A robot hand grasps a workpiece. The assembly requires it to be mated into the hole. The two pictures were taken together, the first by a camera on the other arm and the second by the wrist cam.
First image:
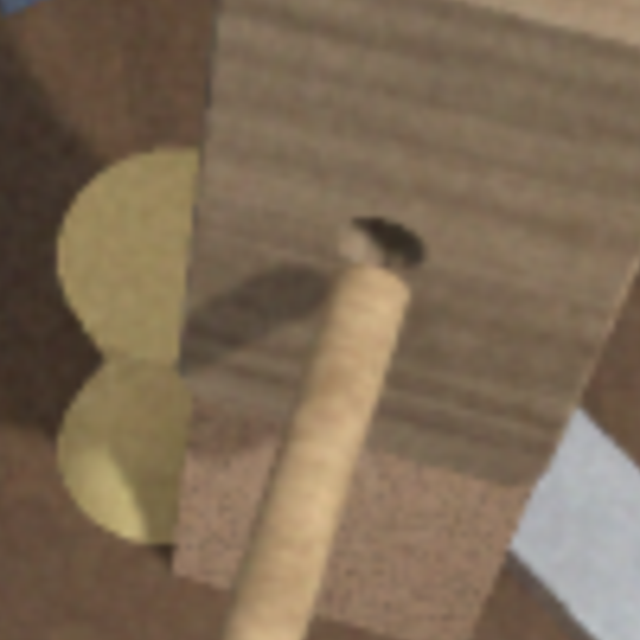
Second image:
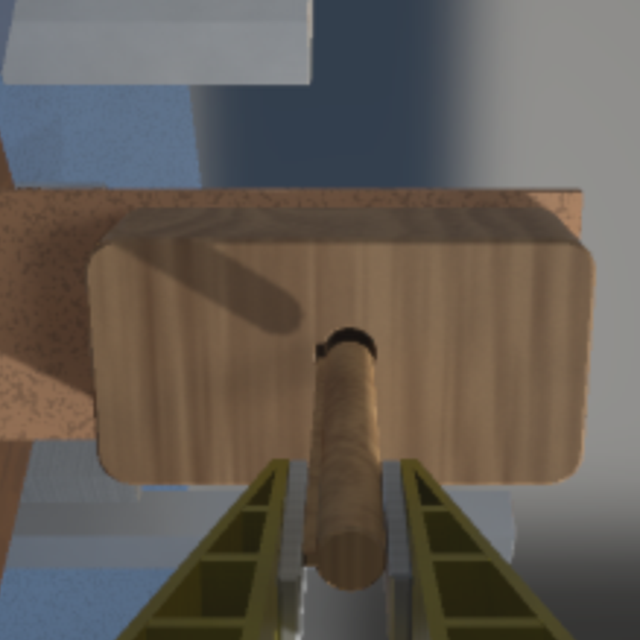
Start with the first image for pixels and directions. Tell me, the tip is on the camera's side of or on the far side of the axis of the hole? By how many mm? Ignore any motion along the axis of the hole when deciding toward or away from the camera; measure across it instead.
0.0 mm
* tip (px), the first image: (371, 284)
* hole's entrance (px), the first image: (380, 245)
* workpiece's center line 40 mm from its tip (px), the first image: (268, 610)
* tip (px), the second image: (349, 363)
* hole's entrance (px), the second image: (349, 353)
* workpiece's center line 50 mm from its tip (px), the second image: (350, 482)
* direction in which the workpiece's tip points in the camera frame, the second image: [0.00, -0.29, 0.96]
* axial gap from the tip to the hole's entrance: 4.9 mm
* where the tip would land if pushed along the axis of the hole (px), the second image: (349, 354)
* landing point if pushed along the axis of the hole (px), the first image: (383, 245)
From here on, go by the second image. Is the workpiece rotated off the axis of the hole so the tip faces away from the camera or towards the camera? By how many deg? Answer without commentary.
0 degrees
